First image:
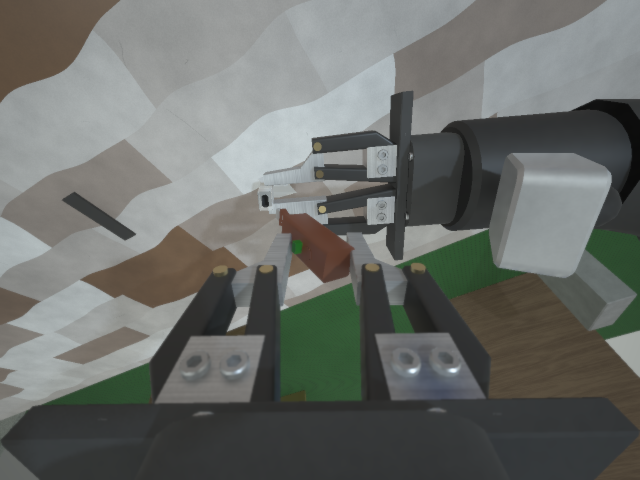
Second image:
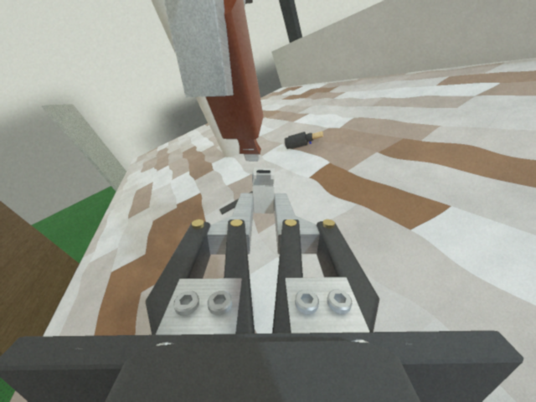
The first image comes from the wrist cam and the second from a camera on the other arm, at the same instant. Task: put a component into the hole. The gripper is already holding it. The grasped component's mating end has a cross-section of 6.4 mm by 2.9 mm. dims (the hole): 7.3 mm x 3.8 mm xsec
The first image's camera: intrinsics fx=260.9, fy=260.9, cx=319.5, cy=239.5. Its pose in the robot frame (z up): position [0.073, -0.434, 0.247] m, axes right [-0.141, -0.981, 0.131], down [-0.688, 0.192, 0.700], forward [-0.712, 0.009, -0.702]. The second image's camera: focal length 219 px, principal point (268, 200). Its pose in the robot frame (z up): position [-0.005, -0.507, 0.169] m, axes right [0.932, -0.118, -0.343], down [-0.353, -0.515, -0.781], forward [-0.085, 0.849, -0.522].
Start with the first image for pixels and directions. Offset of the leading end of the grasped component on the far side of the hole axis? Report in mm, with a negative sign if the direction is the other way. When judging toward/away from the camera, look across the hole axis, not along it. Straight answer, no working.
2.9

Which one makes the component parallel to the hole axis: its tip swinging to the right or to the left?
right

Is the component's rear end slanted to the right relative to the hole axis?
yes

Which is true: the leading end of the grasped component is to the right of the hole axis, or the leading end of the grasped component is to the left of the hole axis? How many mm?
right, 7.8 mm

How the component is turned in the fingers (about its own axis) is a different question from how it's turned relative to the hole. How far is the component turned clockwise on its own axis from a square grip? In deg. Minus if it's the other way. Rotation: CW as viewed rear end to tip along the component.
10
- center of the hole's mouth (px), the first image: (265, 201)
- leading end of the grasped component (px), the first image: (278, 213)
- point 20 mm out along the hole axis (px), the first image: (262, 212)
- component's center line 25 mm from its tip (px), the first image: (301, 232)
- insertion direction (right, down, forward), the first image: [-0.13, -0.41, 0.90]
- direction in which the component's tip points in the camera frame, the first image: [-0.54, -0.44, 0.71]
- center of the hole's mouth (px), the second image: (263, 171)
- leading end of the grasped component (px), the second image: (252, 159)
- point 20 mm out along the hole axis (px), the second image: (263, 131)
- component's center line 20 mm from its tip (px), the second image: (242, 123)
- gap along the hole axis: 9.6 mm
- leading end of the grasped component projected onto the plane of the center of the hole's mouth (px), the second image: (253, 178)
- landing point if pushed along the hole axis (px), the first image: (278, 208)
